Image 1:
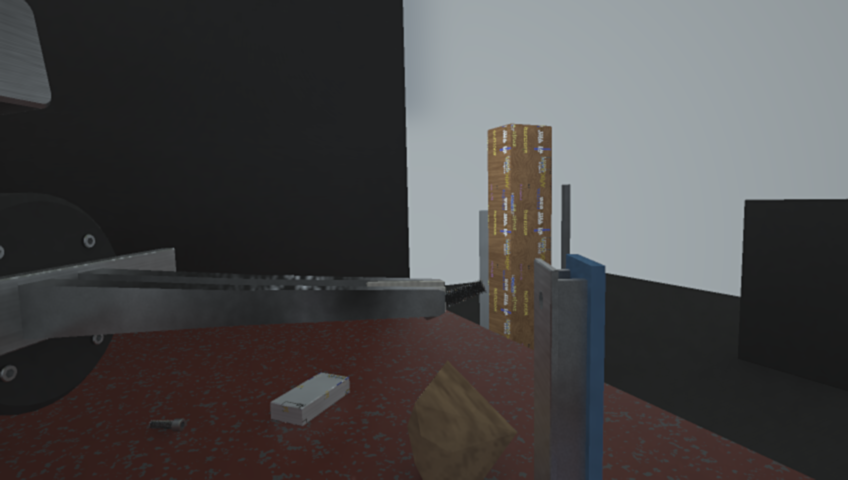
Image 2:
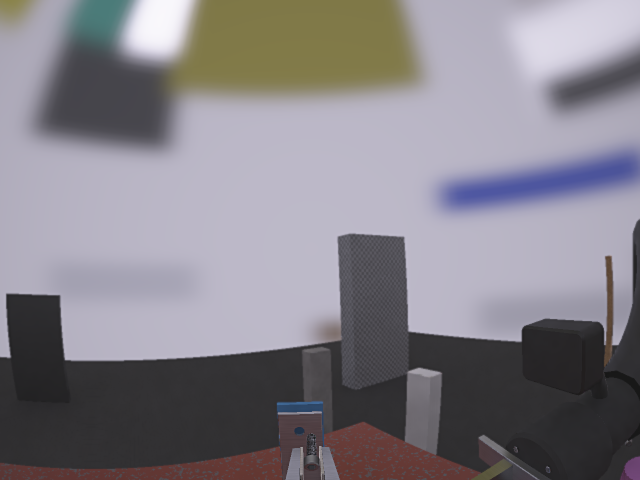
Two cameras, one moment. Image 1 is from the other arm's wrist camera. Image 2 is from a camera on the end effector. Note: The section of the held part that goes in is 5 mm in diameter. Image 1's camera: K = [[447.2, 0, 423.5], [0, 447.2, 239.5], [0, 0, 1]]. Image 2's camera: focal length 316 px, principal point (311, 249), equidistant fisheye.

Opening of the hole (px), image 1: (541, 300)
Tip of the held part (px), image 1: (483, 285)
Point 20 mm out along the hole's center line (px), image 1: (479, 300)
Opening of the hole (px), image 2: (299, 431)
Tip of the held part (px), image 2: (311, 436)
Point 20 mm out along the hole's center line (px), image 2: (298, 447)
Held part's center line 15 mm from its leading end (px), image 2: (311, 457)
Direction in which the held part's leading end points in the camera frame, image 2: [0.00, -0.26, 0.96]
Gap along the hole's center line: 19.0 mm
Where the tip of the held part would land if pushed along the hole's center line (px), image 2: (310, 421)
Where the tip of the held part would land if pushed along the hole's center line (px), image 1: (545, 284)

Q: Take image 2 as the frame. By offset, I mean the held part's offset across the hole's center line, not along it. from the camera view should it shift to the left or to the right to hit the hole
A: to the left

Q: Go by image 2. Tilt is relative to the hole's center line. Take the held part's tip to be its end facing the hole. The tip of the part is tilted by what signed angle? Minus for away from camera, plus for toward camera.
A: +21.4°

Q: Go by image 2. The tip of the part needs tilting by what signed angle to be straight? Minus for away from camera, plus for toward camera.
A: -21.4°

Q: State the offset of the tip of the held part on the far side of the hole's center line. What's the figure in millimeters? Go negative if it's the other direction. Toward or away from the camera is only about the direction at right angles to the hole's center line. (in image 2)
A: -6.6

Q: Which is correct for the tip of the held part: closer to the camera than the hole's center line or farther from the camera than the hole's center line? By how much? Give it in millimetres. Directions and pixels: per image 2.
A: 6.6 mm closer

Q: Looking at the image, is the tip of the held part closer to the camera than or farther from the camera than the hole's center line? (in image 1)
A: Closer

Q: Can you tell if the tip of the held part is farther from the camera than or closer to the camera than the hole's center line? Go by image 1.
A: Closer
